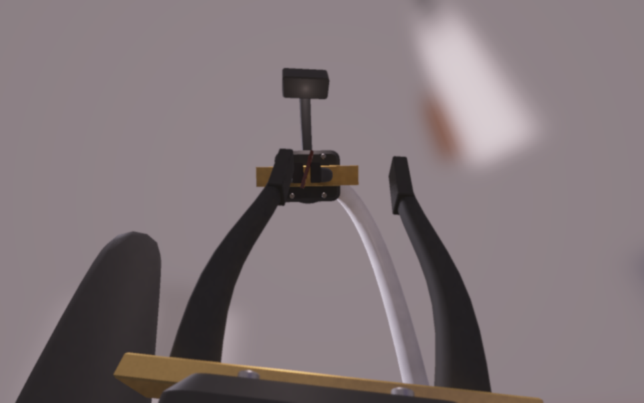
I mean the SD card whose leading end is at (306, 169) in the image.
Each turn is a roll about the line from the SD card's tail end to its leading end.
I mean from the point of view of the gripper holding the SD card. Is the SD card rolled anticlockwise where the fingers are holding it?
Yes
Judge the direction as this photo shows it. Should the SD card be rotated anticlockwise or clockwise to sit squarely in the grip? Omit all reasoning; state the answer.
Anticlockwise
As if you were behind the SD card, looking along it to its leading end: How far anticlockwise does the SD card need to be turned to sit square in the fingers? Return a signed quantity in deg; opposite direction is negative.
-17
